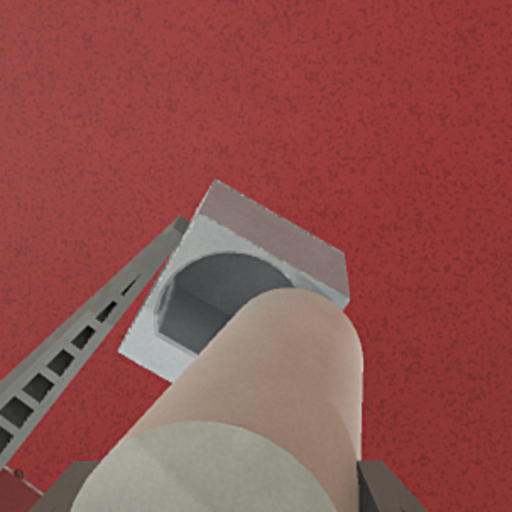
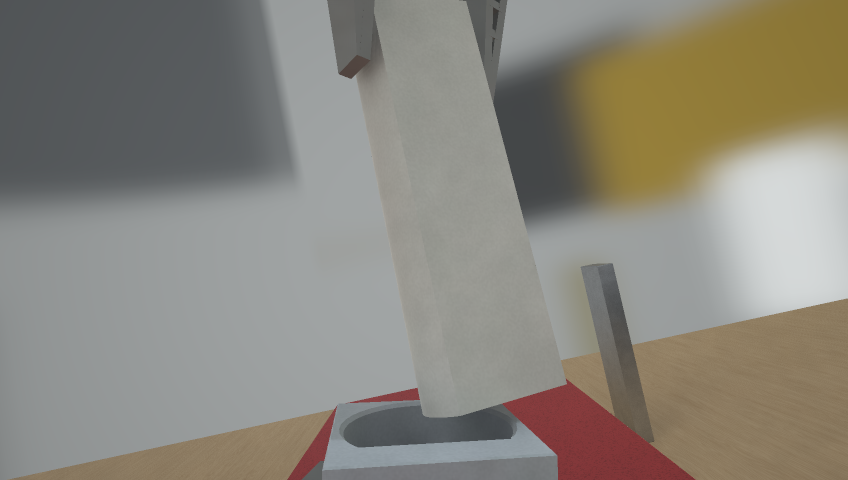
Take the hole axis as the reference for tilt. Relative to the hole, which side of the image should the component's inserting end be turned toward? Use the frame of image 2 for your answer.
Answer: Left

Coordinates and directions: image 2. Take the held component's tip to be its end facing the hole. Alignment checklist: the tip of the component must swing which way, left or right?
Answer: left

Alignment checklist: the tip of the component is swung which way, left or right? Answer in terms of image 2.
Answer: right

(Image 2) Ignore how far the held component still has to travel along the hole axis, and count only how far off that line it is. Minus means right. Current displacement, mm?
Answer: -17.3 mm

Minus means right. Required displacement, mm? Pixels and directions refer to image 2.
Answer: 17.3 mm

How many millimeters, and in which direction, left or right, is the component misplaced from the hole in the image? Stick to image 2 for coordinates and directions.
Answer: 17.3 mm, right

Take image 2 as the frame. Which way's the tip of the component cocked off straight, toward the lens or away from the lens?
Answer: Toward

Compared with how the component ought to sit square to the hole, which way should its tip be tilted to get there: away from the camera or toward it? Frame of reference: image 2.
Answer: Away from the camera

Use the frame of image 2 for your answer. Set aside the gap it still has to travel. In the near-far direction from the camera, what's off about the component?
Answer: It's too far from the camera.

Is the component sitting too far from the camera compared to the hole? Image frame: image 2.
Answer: Yes

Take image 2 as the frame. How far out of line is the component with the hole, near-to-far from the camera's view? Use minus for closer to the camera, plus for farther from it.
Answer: +6.2 mm
